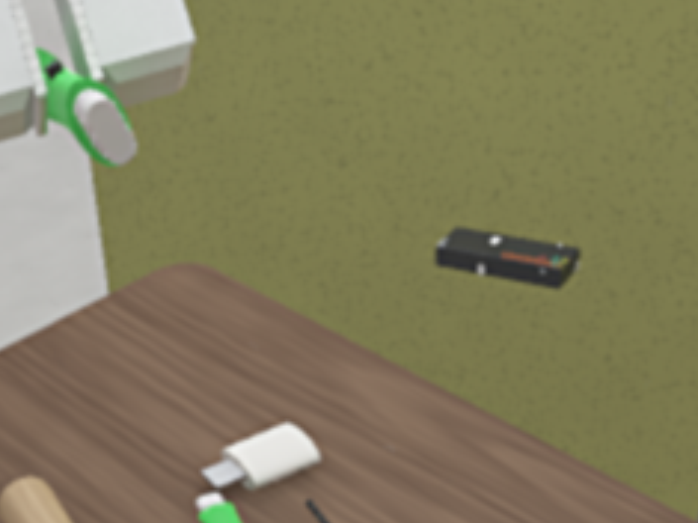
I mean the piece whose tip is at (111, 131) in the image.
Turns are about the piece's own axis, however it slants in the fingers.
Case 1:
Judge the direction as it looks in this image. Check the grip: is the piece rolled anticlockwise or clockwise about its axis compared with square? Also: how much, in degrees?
anticlockwise, 21°
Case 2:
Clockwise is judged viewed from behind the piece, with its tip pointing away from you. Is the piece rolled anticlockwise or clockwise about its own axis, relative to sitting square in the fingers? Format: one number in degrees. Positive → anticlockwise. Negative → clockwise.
-21
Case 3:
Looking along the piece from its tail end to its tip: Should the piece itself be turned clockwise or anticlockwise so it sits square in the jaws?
anticlockwise
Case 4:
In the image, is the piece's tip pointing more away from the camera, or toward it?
toward
